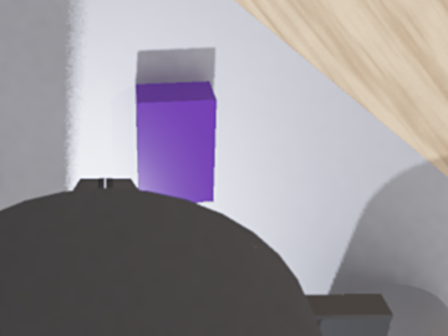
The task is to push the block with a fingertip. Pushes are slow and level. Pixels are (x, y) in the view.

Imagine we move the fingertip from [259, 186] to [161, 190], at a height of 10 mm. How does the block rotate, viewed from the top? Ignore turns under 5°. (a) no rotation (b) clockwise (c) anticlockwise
b
